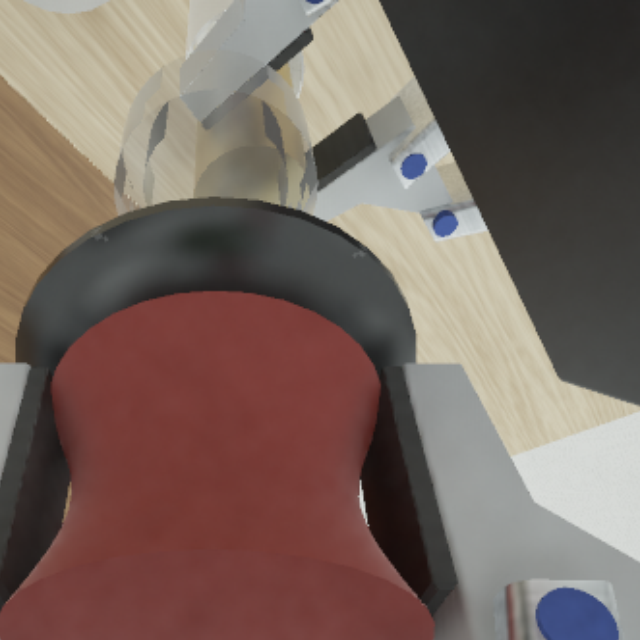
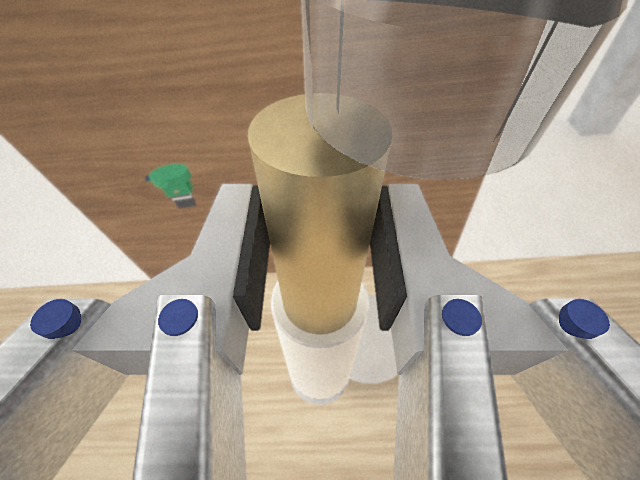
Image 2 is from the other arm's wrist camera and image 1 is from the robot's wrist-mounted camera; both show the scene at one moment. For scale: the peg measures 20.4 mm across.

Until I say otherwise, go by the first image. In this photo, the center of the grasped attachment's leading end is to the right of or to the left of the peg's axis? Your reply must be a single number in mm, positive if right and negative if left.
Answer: -5.6
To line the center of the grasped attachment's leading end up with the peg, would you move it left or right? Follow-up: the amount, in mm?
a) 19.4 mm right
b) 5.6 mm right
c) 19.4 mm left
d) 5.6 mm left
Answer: b
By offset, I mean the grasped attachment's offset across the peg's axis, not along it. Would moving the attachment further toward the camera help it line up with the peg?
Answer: No
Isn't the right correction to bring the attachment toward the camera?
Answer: No
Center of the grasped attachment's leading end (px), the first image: x=215, y=154
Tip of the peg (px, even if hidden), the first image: x=252, y=204
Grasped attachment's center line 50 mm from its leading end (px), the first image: x=214, y=391
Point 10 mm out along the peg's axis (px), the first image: x=254, y=238
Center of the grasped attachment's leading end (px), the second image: x=417, y=106
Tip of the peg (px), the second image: x=320, y=129
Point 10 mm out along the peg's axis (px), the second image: x=320, y=52
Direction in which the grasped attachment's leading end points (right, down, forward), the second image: [0.00, 0.61, 0.79]
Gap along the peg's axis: 4.4 mm
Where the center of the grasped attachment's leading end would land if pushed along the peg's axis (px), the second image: x=409, y=136
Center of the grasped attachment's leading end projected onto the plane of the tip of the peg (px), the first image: x=215, y=141
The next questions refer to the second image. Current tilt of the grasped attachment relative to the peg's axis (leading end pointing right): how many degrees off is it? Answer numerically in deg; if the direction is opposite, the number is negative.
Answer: 0
